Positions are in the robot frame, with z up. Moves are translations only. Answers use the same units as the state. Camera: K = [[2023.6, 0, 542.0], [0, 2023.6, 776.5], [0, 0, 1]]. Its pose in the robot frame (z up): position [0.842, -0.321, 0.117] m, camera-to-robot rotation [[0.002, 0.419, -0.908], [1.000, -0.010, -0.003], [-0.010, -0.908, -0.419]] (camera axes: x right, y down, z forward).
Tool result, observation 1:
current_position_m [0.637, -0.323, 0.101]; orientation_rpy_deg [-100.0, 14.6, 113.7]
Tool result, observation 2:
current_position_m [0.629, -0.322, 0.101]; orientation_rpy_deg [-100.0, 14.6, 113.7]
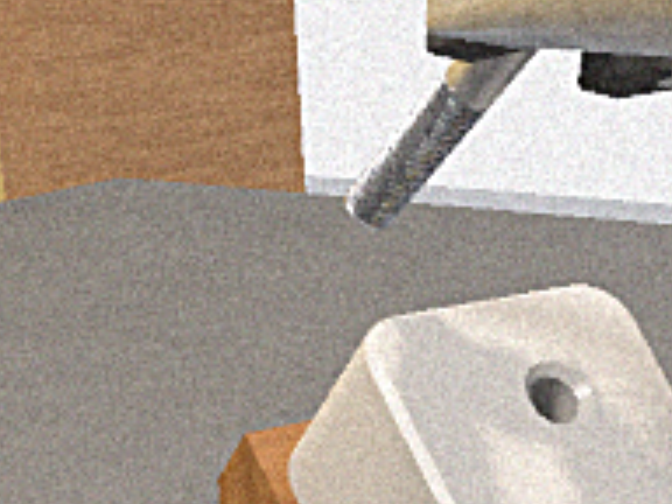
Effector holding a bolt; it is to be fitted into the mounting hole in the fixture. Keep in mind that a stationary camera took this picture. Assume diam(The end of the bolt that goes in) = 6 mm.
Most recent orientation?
[-100.0, 14.6, 113.7]
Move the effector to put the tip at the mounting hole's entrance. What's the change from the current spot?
[-0.005, 0.021, -0.022]
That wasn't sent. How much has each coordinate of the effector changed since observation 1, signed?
[-0.008, 0.001, 0.000]
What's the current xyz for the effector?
[0.629, -0.322, 0.101]
